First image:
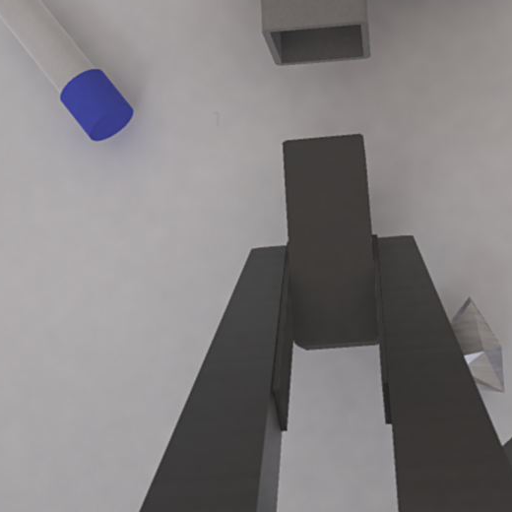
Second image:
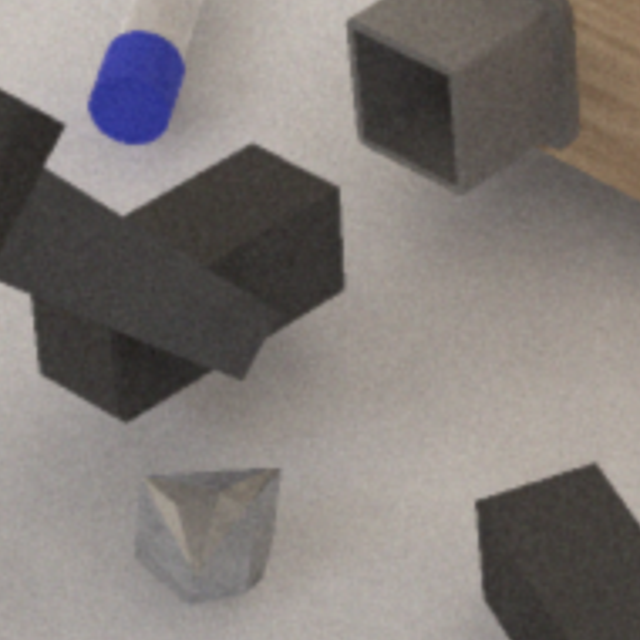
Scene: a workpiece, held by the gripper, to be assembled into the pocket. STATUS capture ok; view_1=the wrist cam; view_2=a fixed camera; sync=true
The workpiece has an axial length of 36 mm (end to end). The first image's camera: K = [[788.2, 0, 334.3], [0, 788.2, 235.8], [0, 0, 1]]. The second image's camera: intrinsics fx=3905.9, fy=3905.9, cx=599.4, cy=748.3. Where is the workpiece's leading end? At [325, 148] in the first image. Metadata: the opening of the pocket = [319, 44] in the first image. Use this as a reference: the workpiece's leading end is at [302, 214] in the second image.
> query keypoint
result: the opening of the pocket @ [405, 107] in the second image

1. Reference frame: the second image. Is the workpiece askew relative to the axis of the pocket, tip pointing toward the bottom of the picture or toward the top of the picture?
down
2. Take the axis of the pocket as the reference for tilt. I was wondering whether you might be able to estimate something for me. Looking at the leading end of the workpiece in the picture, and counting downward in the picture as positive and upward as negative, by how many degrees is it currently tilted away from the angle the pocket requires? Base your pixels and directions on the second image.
+2°
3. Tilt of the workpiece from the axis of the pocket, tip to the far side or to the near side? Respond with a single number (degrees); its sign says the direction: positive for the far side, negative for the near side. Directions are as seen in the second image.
3
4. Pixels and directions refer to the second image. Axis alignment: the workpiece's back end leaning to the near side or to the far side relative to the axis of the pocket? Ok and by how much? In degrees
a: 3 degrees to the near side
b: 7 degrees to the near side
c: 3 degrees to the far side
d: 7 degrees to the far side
a
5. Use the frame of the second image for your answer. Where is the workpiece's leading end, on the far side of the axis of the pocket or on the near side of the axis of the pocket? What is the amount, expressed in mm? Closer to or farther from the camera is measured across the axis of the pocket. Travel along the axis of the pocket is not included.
far side, 4.0 mm
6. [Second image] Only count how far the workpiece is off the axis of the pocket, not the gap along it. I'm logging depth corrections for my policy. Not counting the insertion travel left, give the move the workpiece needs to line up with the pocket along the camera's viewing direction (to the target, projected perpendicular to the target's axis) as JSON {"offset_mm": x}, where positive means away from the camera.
{"offset_mm": -4.0}
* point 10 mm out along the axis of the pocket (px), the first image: [322, 98]
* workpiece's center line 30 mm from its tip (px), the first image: [337, 310]
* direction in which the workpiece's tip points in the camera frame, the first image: [-0.07, -0.98, 0.20]
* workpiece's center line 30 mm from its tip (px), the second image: [114, 325]
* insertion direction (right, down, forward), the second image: [0.67, -0.54, 0.51]
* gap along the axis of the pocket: 17.7 mm
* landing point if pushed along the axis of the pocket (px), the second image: [407, 145]
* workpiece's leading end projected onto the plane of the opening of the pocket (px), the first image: [320, 55]
